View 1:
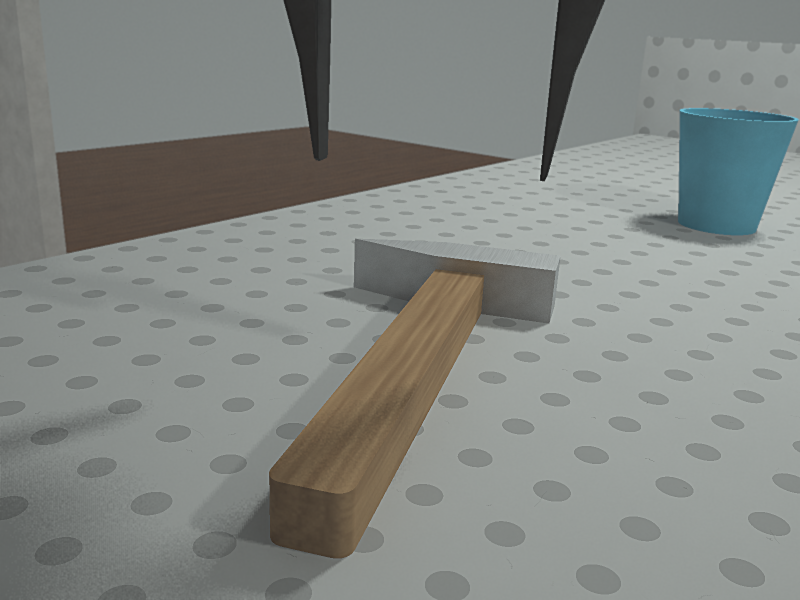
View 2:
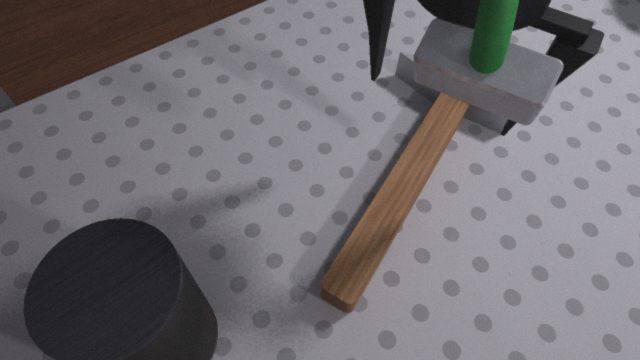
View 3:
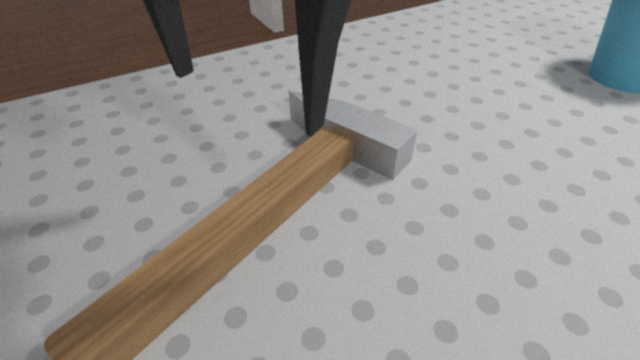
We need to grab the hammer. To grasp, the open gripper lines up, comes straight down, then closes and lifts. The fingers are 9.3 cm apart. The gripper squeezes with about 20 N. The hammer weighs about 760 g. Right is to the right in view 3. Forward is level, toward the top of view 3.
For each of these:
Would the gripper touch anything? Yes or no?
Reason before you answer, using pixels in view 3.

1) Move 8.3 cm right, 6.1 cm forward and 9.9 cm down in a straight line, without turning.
Path of the gripper's tip: (243, 100) to (372, 164)
Height above the table: 9.5 cm to -0.4 cm
After 12.4 cm, a finger hits the hammer at (318, 112).
Answer: Yes
